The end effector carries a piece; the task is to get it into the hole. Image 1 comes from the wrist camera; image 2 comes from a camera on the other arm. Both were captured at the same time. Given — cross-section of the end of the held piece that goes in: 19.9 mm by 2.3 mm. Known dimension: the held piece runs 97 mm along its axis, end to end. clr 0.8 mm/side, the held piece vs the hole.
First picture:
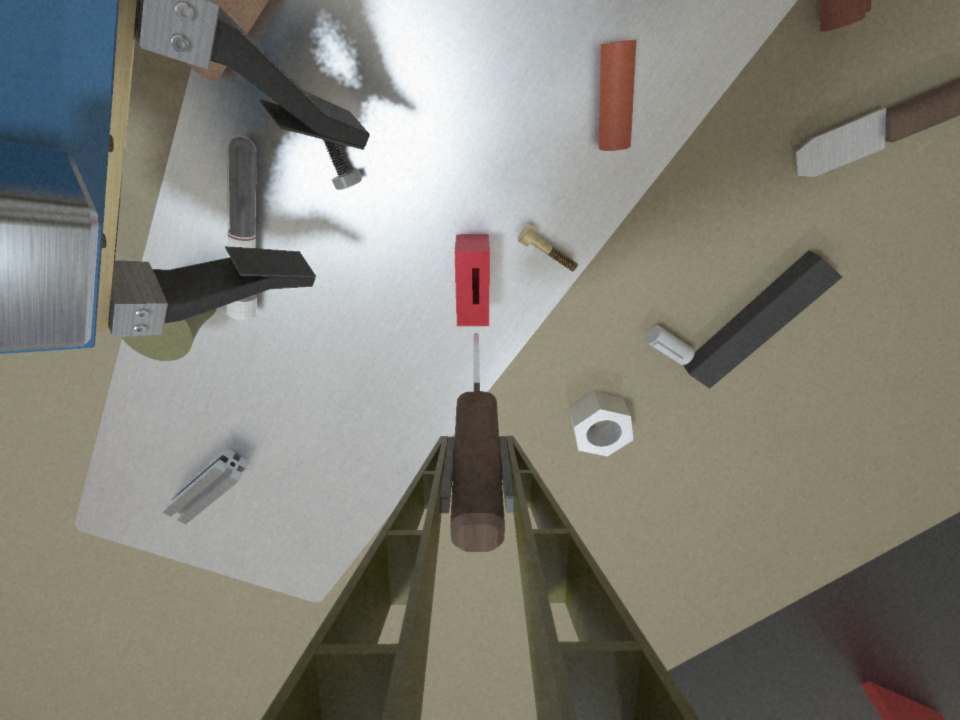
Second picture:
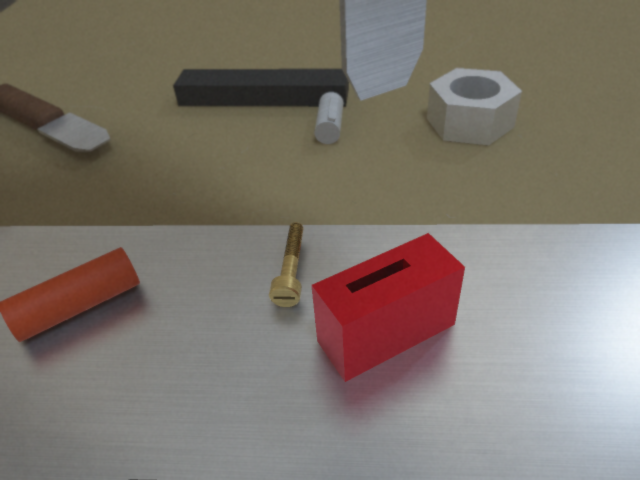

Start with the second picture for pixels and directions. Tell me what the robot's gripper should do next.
It's lined up and straight, so push it straight in.

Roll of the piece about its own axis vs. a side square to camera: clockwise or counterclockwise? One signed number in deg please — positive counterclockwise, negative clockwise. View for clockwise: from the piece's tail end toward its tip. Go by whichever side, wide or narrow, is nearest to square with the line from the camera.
34
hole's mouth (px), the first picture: [475, 286]
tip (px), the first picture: [476, 345]
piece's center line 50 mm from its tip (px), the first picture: [476, 420]
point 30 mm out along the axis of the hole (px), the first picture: [476, 311]
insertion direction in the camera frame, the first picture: [-0.01, -0.54, 0.84]
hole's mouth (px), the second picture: [378, 275]
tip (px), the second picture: [382, 91]
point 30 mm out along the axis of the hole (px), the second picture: [380, 199]
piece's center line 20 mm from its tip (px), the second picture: [384, 2]
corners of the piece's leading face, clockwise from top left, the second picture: [358, 98], [403, 83], [406, 85], [360, 100]
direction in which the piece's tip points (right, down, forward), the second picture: [0.06, 0.73, 0.68]
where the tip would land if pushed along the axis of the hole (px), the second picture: [378, 275]
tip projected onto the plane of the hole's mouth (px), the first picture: [475, 286]

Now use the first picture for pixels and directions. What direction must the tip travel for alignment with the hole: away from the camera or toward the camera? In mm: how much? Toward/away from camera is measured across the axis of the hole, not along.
0.0 mm
